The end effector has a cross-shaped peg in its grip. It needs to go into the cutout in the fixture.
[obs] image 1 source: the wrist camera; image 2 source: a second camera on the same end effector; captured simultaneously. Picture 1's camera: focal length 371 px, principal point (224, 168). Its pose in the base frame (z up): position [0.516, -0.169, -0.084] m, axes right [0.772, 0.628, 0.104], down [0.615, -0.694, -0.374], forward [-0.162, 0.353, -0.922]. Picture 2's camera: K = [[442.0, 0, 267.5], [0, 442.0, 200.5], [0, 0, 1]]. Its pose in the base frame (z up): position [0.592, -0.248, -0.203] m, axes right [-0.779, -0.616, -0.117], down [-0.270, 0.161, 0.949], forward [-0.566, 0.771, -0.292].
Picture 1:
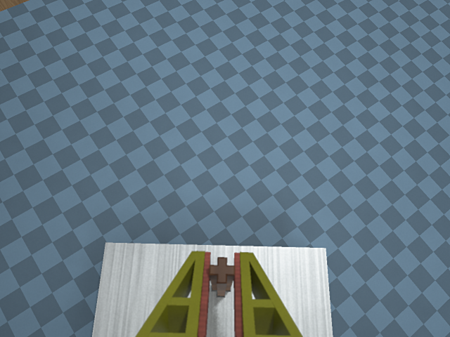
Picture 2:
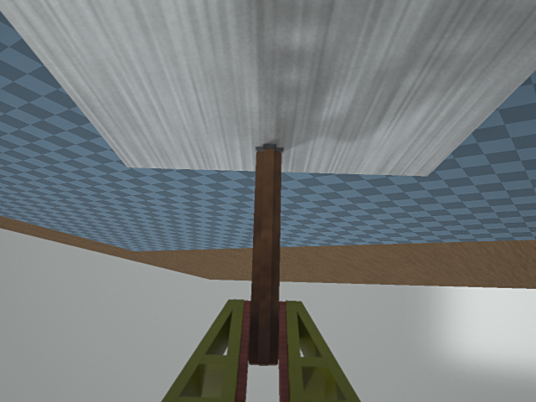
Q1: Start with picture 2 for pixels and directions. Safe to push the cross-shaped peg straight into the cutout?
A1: Yes. It's lined up and straight, so push it straight in.
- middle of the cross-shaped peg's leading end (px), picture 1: (221, 286)
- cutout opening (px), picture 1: (220, 286)
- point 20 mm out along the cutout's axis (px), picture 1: (221, 282)
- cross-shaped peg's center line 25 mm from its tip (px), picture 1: (221, 281)
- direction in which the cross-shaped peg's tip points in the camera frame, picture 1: [-0.01, 0.38, 0.93]
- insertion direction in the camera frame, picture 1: [-0.02, 0.38, 0.93]
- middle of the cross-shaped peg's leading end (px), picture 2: (268, 153)
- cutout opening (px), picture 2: (269, 149)
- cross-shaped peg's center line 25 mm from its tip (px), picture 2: (266, 234)
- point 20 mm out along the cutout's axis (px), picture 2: (267, 214)
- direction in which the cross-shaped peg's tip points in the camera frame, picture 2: [0.02, -0.96, 0.29]
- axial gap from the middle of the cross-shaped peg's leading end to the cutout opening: 1.1 mm
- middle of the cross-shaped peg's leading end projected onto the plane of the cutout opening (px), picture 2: (269, 149)
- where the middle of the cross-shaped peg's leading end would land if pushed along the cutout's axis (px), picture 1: (221, 286)
